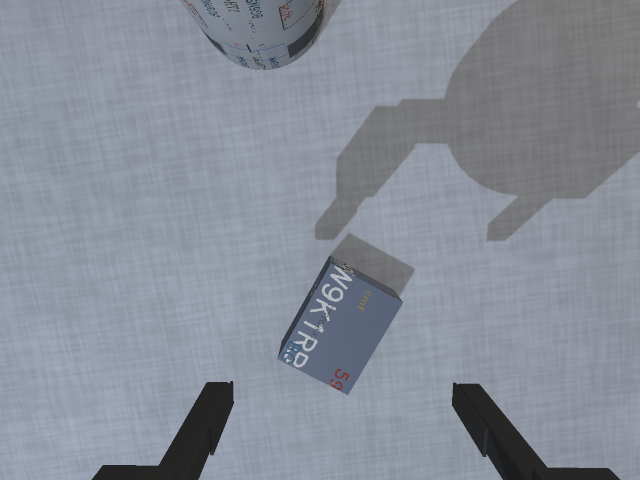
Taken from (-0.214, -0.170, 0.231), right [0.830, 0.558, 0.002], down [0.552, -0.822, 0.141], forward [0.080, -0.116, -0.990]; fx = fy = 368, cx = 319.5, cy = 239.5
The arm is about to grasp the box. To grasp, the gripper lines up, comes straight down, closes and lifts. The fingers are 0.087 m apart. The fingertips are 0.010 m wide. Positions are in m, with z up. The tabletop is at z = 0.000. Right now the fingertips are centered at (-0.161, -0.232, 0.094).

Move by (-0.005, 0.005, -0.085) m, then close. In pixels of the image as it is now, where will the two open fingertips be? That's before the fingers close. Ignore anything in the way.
(263, 306) and (402, 307)

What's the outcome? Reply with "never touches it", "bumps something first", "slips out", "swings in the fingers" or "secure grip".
secure grip
